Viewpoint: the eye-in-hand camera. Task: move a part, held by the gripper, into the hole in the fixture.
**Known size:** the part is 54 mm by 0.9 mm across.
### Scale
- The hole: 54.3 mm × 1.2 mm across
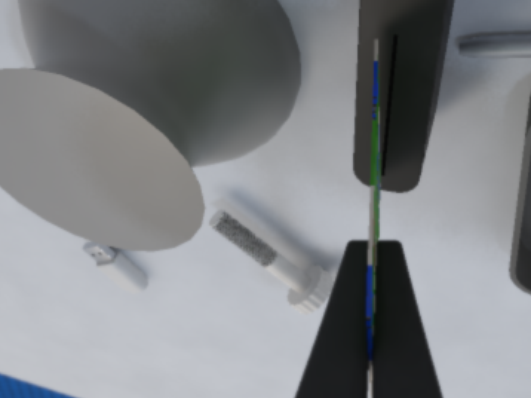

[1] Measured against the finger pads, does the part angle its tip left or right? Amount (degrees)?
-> 0°

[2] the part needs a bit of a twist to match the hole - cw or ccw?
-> cw

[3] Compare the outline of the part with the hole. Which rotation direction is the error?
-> Counterclockwise

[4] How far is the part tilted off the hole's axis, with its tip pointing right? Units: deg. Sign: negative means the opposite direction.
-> -11

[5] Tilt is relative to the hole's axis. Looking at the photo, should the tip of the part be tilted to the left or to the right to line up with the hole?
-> To the right.

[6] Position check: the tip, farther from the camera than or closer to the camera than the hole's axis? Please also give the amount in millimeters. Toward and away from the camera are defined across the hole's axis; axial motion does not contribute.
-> 1 mm farther

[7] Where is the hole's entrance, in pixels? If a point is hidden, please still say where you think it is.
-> (388, 112)

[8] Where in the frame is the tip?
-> (377, 116)

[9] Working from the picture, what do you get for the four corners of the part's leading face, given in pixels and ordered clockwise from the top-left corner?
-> (374, 43), (378, 43), (380, 176), (377, 176)

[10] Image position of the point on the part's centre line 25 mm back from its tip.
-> (376, 179)

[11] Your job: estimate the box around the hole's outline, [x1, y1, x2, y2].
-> [381, 37, 397, 173]

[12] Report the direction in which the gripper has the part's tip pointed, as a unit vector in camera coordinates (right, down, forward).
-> [0.02, -0.82, 0.58]

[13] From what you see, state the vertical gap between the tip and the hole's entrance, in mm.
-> 2

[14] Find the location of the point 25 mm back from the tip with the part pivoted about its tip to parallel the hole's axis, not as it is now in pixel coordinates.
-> (359, 176)

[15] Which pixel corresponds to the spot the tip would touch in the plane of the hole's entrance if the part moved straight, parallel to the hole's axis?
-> (379, 111)

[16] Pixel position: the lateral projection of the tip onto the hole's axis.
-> (386, 118)
